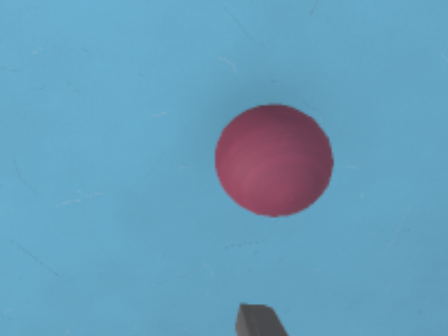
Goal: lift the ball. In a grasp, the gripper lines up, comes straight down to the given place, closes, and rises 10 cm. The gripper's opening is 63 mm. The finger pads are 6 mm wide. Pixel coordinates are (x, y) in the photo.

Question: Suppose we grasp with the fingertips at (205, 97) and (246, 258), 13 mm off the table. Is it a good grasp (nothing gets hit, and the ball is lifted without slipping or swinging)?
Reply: No
